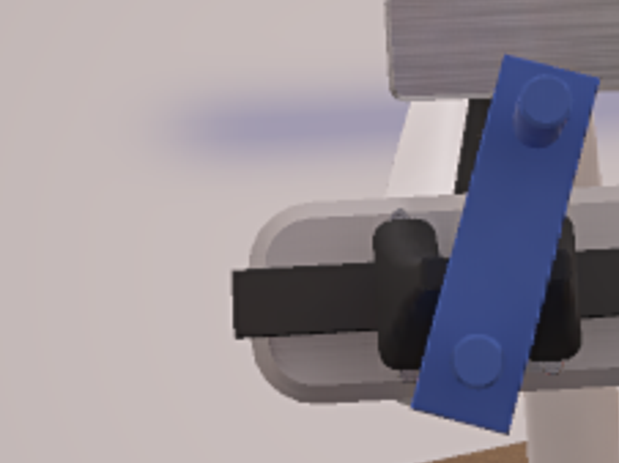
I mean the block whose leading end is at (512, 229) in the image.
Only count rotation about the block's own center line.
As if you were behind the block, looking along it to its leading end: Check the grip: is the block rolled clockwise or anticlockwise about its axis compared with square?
Anticlockwise
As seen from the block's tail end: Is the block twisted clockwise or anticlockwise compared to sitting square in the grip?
Anticlockwise
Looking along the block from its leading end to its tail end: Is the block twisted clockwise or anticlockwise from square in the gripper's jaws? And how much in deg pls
Clockwise, 18°
